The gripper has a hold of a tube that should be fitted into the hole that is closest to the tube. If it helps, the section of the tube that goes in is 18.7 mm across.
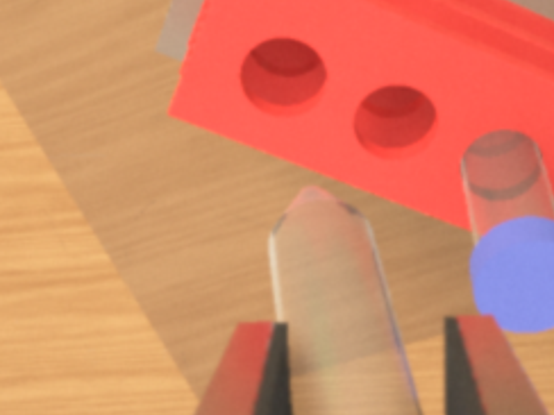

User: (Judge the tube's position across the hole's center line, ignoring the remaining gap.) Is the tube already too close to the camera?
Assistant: No
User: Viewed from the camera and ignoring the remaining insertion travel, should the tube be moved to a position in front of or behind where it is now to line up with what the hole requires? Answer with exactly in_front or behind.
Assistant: in_front
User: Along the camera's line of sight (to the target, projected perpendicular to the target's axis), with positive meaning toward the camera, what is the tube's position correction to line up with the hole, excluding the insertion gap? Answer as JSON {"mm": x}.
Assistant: {"mm": 4.8}
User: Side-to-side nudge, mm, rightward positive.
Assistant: -7.4 mm
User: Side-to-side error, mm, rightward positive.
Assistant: 7.4 mm
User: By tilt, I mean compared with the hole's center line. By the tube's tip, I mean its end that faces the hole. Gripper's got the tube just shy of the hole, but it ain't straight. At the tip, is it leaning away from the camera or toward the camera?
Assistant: Away
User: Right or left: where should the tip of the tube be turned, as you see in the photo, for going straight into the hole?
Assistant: right
